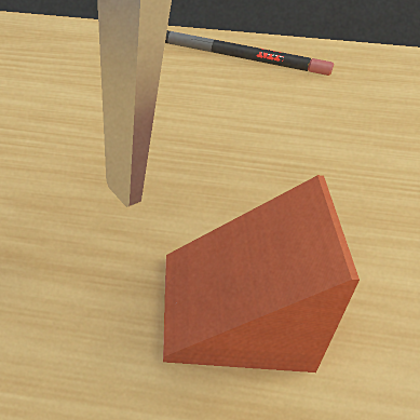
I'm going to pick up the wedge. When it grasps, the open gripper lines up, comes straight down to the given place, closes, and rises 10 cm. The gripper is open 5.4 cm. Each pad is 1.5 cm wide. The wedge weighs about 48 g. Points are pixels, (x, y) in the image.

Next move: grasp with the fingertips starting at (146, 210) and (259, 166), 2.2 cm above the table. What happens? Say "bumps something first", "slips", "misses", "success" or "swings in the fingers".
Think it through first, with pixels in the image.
Way in: clear.
Between the pads: nothing. They close 1.3 cm to the side of it.
Answer: misses
